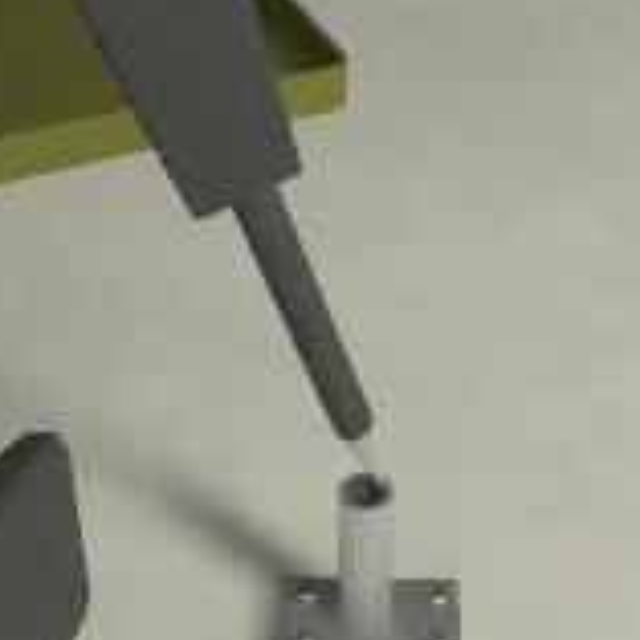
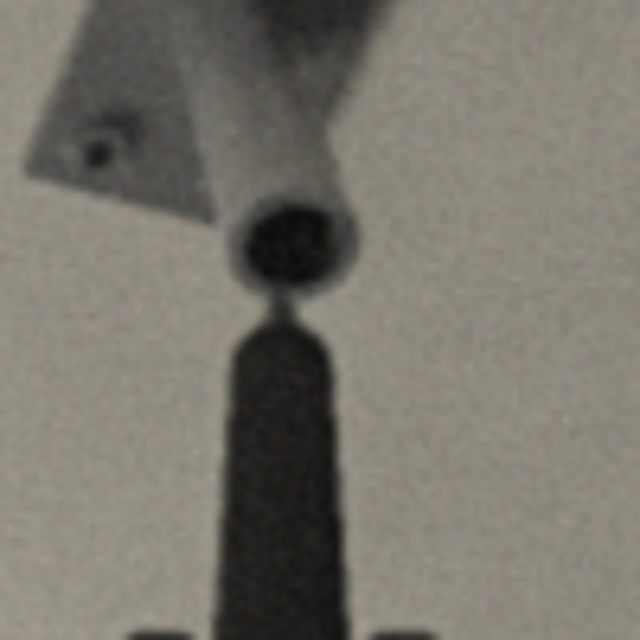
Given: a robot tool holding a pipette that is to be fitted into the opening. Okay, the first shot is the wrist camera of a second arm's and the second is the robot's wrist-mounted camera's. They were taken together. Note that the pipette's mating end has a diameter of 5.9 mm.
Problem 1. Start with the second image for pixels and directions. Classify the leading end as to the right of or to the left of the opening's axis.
left

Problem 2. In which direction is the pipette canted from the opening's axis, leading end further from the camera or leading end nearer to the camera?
further

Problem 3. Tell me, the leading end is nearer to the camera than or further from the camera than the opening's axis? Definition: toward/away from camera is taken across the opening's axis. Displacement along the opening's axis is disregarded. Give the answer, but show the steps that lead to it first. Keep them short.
The second image: leading end at (281, 287), opening at (294, 247)
The first image: leading end at (381, 486), opening at (366, 491)
Let g be the gap along the axis, d the offset away from the second image's camera, and s the offset to the right in the second image
s ≈ -1.8 mm
In the second image it looks 2.8 mm out along the axis: 0.56 g + 0.83 d + 0.01 s = 2.8
In the first image it looks 3.0 mm across the axis (right is positive): 0.82 d - 0.57 s = 3.0
Solving: g = 1.5 mm, d = 2.4 mm
Answer: further

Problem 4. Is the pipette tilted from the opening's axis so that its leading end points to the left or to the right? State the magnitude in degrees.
right, 4°
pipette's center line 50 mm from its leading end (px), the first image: (312, 331)
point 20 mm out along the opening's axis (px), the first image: (366, 412)
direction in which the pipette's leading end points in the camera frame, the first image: [0.13, 0.52, 0.84]
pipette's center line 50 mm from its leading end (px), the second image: (281, 506)
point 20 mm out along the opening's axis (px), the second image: (336, 394)
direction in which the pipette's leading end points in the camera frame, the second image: [0.00, -0.42, 0.91]
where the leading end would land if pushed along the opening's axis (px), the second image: (278, 276)
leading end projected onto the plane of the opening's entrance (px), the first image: (381, 492)

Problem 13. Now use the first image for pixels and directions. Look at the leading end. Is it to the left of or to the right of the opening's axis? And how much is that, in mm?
right, 3.0 mm

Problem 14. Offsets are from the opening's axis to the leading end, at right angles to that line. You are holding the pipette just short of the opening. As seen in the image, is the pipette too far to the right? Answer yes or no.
Yes
